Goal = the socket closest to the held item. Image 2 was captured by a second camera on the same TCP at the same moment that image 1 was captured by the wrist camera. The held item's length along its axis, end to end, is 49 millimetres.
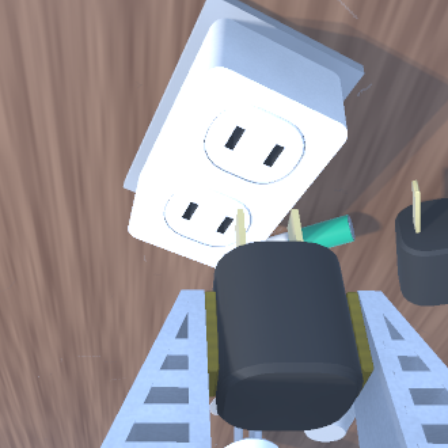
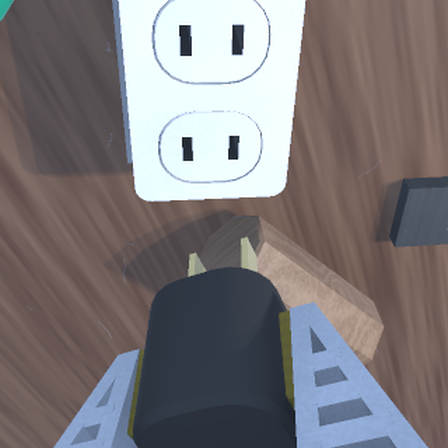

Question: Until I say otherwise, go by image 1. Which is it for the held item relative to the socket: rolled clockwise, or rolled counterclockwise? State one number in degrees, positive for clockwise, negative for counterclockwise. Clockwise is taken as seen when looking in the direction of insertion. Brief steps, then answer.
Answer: Across its tip, its midline runs from (235, 217) to (295, 217)
Matched to the socket, that would run from (239, 208) to (291, 225)
So it's rolled about 23° counterclockwise
Answer: -23

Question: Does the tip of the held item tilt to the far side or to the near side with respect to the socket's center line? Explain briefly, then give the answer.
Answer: Tip at (265, 217)
30 mm back along its center line: (277, 321)
If it were straight, that would be at (265, 316)
The difference has a component of 5.5 px to the far side
At about 2.97 px/mm, that's 5.5 / 2.97 = 1.9 mm
Its tail end leans asin(1.9 / 30) = 4° that way, so its tip points to the near side
Answer: Near side

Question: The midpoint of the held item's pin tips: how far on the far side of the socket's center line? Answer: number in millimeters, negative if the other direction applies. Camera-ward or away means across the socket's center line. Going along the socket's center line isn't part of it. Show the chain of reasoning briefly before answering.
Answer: Image 1: tip at (265, 217), socket at (254, 147)
Image 2: tip at (223, 254), socket at (210, 148)
Let g be the gap along the axis, d the offset away from image 1's camera, and s the offset to the right in image 1
s ≈ 3.2 mm
In image 1 it looks 16.0 mm out along the axis: 0.58 g + 0.82 d - 0.01 s = 16.0
In image 2 it looks 24.6 mm out along the axis: 0.53 g - 0.79 d + 0.31 s = 24.6
Solving: g = 35.9 mm, d = -5.8 mm
Answer: -5.8

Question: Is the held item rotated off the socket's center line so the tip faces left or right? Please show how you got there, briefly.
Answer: Tip at (265, 217)
30 mm back along its center line: (277, 321)
If it were straight, that would be at (265, 316)
The difference has a component of 12.7 px right
At about 4.88 px/mm, that's 12.7 / 4.88 = 2.6 mm
Its tail end leans asin(2.6 / 30) = 5° that way, so its tip points left
Answer: Left

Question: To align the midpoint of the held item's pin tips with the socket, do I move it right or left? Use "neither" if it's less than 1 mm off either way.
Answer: Left

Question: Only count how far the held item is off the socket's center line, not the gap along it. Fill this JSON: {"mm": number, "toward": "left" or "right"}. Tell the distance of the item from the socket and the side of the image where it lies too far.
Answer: {"mm": 3.2, "toward": "right"}
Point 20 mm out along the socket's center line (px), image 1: (253, 192)
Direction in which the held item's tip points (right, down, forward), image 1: [0.01, -0.83, 0.56]
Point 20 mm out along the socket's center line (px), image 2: (217, 191)
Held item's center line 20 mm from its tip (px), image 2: (222, 319)
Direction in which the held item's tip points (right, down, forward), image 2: [-0.01, -0.60, 0.80]
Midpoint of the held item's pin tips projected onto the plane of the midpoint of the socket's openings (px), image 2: (210, 168)
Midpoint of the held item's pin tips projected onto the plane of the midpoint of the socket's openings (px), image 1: (266, 128)

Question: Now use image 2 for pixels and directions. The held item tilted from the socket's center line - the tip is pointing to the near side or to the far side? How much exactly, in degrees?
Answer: 1 degree to the far side
